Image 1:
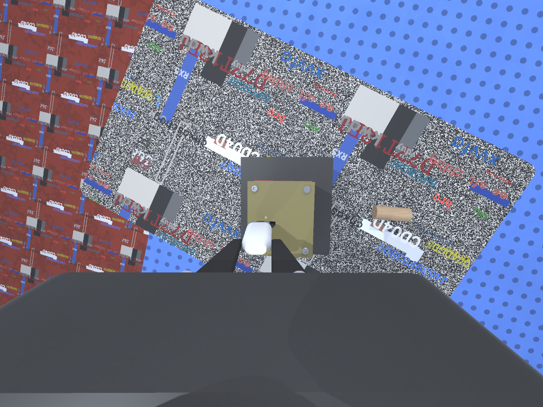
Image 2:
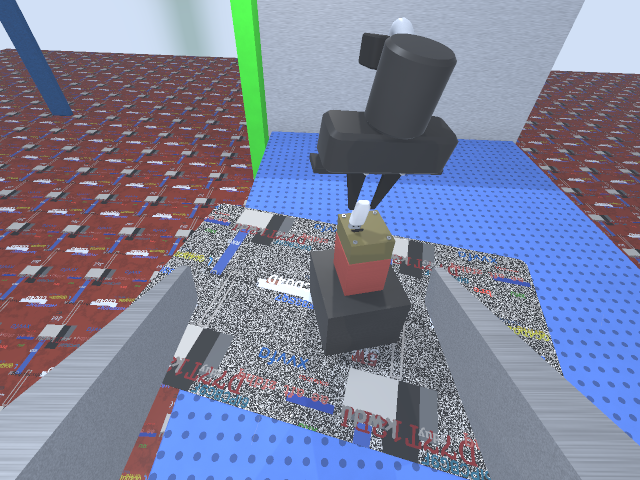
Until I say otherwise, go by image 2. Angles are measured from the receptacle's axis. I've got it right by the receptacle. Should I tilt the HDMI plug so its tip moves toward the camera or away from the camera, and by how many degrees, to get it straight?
Tip toward the camera, 6°
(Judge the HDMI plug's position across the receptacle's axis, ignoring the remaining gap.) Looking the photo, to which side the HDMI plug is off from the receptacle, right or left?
Left
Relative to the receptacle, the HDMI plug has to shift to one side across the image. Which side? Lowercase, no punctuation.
right
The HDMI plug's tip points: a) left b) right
a
